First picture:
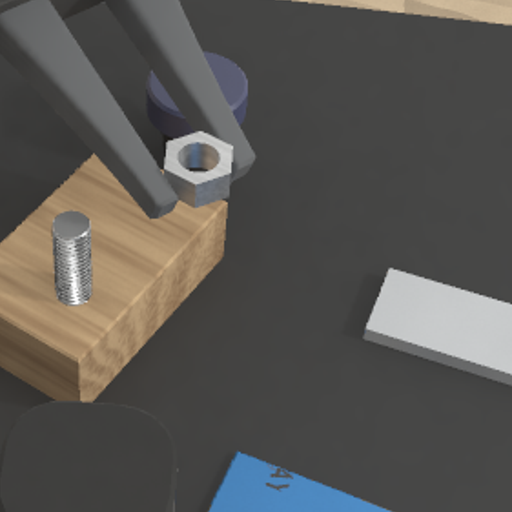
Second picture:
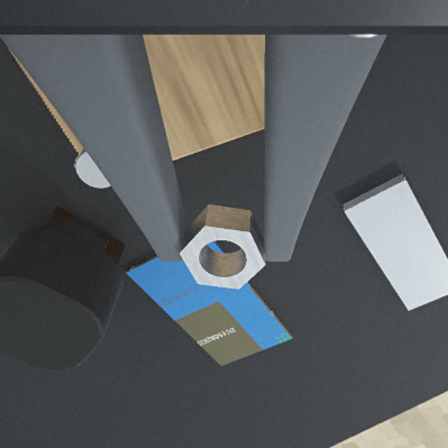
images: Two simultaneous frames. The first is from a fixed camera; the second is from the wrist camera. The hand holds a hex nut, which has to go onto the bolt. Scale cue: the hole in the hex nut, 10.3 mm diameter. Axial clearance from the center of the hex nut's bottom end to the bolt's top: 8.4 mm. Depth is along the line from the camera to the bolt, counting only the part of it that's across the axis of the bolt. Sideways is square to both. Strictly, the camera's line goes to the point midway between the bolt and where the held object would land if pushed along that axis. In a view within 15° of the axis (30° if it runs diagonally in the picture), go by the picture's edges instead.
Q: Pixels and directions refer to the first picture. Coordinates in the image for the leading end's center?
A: [197, 182]
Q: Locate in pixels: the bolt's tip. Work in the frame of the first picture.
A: [71, 224]
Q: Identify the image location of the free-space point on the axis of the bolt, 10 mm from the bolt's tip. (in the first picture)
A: [70, 196]
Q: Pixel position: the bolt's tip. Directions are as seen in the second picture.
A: [96, 170]
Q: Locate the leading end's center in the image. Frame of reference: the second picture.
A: [225, 235]
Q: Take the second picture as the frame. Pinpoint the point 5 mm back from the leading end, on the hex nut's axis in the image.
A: [223, 249]
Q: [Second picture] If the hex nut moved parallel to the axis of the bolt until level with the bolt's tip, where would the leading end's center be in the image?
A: [227, 215]
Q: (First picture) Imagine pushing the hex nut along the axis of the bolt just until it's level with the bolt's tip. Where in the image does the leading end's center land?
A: [195, 205]
